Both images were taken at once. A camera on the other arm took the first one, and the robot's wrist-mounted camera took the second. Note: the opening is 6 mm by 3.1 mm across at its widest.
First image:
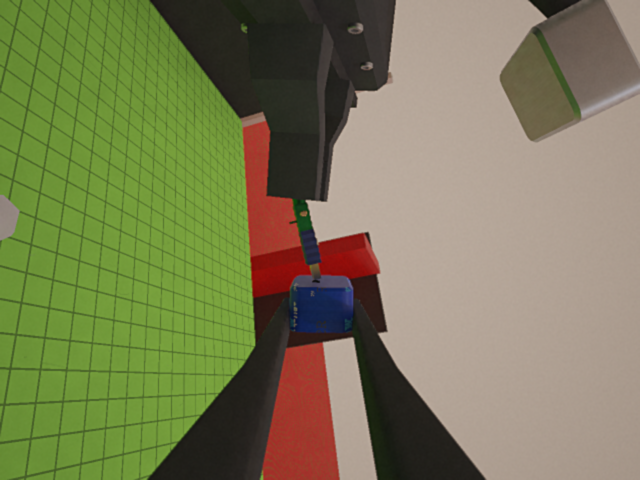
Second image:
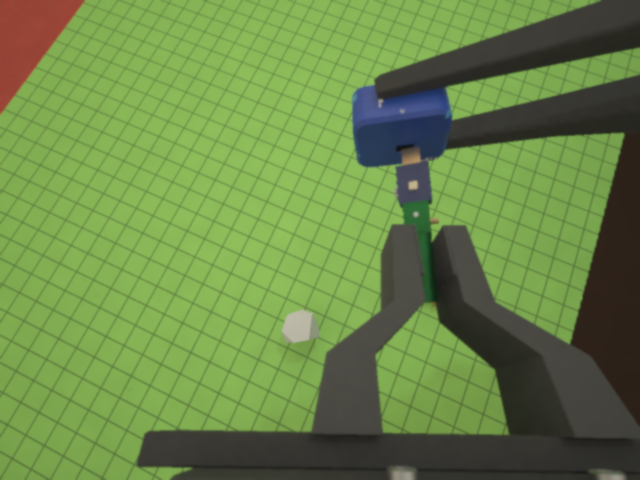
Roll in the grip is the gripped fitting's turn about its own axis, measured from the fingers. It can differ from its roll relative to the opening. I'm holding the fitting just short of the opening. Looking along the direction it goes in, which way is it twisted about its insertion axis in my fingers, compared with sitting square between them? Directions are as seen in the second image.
Counterclockwise
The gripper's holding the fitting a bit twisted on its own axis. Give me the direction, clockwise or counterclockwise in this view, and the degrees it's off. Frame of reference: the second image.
Counterclockwise, 21.6°
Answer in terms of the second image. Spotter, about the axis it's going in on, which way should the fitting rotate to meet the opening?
Clockwise
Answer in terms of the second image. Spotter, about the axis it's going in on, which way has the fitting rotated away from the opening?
Counterclockwise
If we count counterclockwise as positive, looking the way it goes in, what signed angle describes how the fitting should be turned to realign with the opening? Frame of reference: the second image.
-9.5°
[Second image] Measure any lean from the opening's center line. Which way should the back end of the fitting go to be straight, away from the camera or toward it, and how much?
Toward the camera, 13.7 degrees.
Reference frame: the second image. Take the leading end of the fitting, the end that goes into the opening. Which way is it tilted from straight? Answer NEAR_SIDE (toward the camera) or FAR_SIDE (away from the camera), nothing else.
NEAR_SIDE
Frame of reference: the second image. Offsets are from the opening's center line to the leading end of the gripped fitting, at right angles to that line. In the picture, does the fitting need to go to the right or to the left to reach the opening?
It needs to go to the left.
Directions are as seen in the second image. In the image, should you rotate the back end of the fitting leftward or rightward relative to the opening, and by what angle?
Rightward, 1.8°
